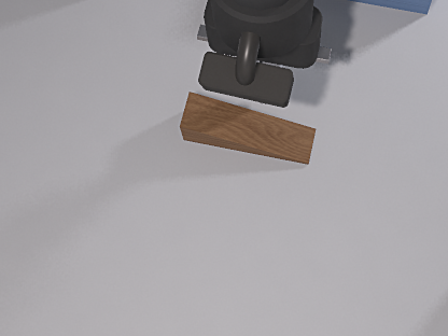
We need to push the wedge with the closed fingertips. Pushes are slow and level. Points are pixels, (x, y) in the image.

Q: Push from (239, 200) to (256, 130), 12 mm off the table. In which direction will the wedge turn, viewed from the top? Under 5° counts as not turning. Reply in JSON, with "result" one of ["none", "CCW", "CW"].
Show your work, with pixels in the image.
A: In the image, it goes mostly up.
The center of mass is at (232, 127).
The push's line passes right of the center of mass.
Pushing up, right of the center of mass, turns it counterclockwise.
Answer: {"result": "CCW"}
